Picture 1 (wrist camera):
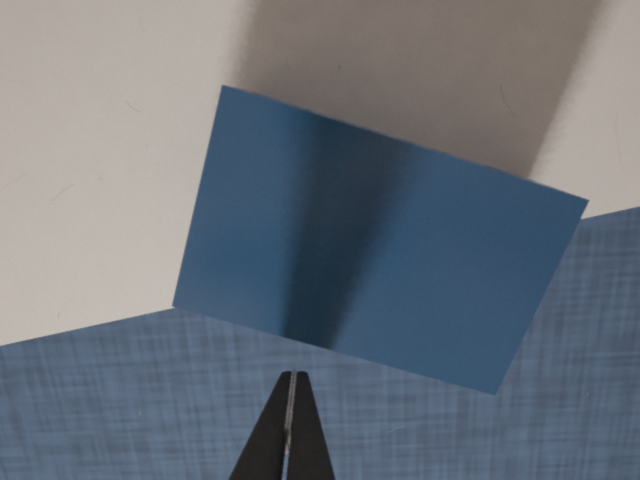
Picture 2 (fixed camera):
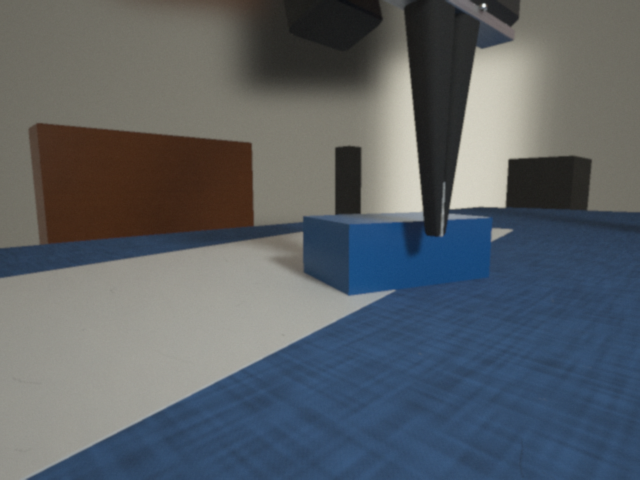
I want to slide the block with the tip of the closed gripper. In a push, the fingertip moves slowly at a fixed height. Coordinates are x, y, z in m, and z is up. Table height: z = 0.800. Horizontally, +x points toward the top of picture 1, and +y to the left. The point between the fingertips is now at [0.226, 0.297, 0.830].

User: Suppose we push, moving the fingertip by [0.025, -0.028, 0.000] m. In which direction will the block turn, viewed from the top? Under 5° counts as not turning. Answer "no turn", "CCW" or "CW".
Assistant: CCW

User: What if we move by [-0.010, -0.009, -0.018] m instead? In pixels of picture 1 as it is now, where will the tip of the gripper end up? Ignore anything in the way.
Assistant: [325, 376]

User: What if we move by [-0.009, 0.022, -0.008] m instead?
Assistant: [228, 388]
